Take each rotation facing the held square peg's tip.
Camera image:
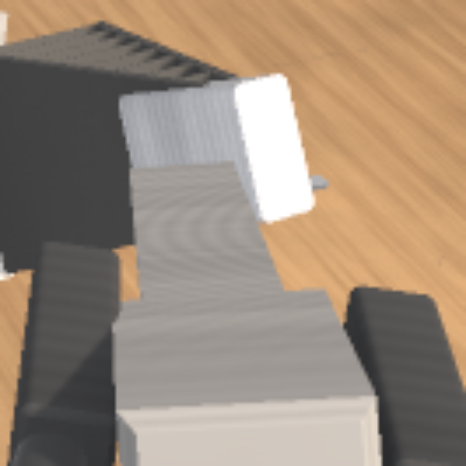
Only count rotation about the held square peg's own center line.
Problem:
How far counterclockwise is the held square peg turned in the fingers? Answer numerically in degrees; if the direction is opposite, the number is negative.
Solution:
-12
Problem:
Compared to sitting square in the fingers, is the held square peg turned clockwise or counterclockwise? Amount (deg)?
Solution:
12° clockwise
